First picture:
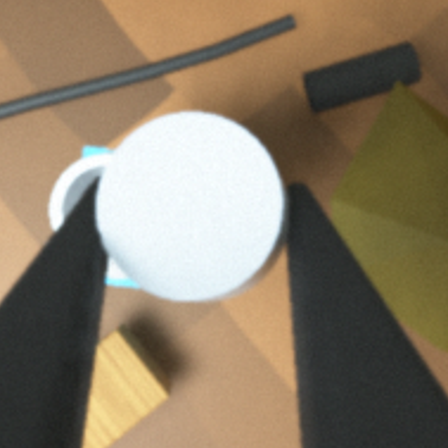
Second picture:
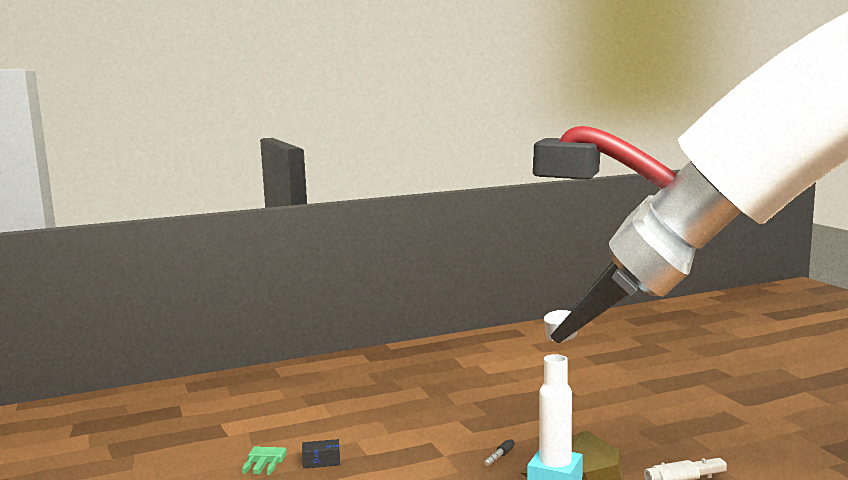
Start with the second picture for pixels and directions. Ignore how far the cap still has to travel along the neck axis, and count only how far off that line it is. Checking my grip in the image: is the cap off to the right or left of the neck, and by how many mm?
Right, 4 mm
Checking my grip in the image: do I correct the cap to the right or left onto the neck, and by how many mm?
Left, 4 mm
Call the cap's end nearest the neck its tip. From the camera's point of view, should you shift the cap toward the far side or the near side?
The near side
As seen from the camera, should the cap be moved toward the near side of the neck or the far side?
near
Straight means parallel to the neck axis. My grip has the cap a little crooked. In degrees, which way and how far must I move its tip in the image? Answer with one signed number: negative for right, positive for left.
6.3°
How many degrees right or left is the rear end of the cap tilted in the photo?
6.3° left.
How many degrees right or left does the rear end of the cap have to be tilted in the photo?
6.3° right.
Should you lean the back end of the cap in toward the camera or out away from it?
away
